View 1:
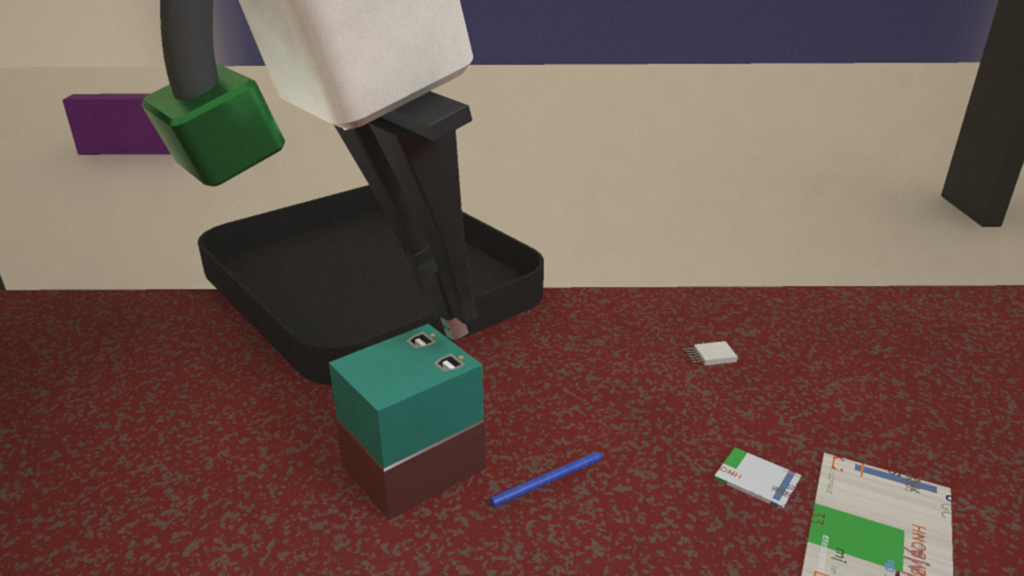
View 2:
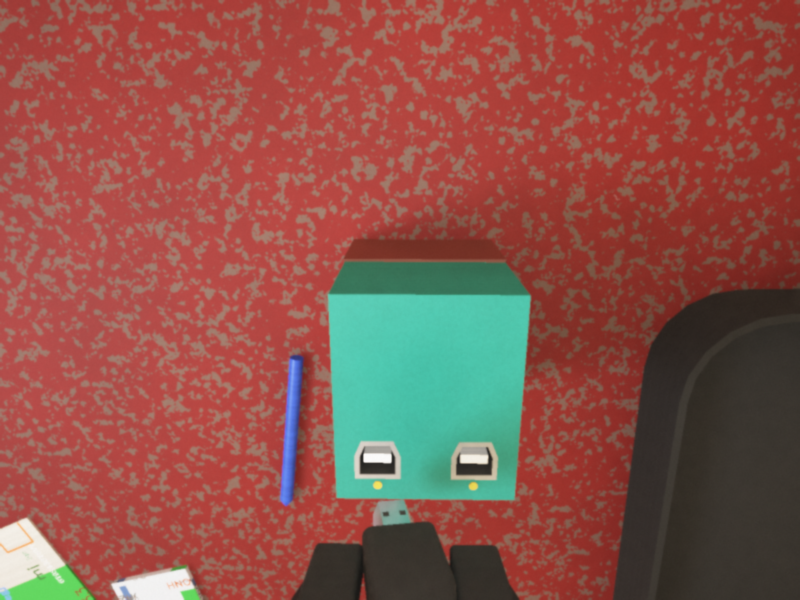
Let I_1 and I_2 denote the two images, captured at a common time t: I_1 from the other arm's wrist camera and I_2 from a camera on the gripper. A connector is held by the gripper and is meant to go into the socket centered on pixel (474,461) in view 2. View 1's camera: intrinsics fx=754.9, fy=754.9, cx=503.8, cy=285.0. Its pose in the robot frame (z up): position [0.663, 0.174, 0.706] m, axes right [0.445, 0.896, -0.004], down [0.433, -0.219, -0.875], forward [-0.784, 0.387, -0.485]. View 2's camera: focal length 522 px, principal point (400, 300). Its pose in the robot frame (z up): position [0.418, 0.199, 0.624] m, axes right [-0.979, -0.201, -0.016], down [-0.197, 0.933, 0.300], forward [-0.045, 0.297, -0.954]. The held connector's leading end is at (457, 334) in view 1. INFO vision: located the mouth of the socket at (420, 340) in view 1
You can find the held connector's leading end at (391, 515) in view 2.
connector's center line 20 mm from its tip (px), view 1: (443, 295)
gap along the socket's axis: 10 mm
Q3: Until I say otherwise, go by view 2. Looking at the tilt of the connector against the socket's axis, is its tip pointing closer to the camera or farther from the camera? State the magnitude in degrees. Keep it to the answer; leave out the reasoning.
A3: 10 deg farther
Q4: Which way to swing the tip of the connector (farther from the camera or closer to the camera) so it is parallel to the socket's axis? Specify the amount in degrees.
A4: 10 deg closer
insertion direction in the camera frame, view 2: [0.02, -0.30, 0.95]
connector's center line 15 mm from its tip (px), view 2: (400, 556)
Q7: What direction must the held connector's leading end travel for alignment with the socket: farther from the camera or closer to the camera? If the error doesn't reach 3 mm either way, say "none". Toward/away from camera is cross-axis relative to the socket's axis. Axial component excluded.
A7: closer
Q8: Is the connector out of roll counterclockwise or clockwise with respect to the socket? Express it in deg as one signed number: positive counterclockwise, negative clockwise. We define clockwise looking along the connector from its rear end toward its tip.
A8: 0
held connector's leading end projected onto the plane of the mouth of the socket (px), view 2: (392, 486)
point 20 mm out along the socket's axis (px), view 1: (417, 302)
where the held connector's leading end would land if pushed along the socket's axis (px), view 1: (457, 353)
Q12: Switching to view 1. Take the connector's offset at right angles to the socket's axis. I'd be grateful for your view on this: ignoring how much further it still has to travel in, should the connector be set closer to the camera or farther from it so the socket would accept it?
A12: farther
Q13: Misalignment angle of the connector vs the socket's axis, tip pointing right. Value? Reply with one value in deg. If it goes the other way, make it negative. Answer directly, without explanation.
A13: +14
